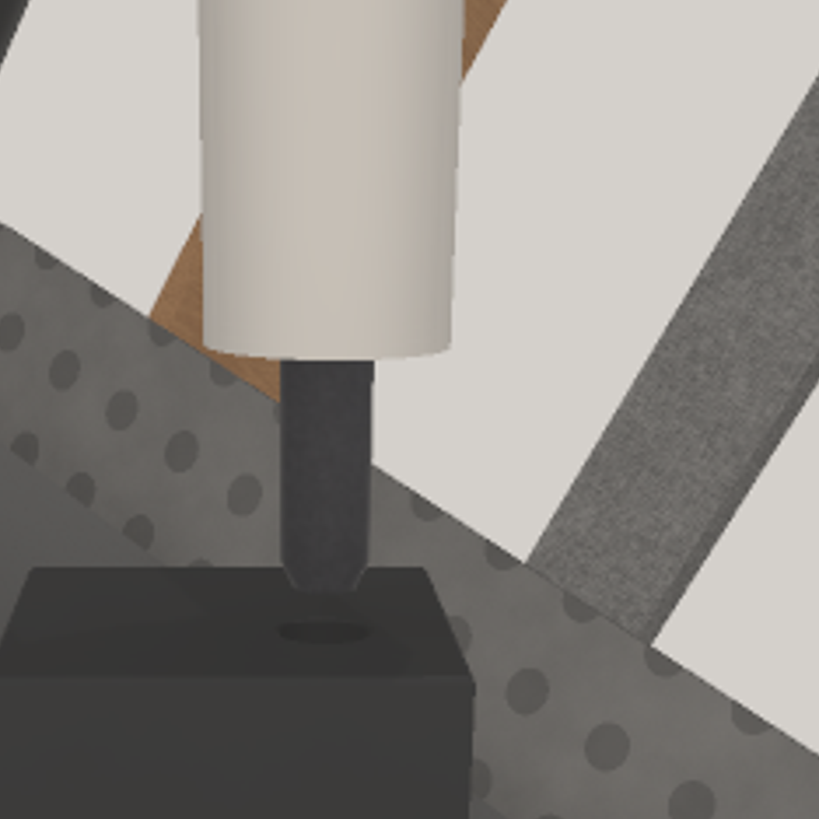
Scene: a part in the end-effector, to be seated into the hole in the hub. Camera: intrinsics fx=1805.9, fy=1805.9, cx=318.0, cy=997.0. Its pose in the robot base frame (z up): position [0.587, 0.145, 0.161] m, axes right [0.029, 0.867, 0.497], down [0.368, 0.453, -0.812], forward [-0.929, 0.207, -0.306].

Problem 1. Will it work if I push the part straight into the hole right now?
Yes. It's lined up and straight, so push it straight in.
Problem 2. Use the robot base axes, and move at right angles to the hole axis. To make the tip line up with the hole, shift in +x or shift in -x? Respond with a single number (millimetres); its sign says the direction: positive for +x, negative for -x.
0
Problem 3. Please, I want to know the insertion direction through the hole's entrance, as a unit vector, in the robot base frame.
[-0.08, 0.49, -0.87]
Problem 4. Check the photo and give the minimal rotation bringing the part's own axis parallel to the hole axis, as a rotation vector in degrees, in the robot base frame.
[0, 0, 0]
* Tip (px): [324, 586]
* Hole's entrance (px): [323, 630]
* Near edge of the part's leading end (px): [324, 593]
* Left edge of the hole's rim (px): [277, 630]
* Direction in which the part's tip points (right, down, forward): [-0.01, 0.90, 0.44]
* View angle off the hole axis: 75°
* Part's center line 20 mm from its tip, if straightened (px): [329, 170]
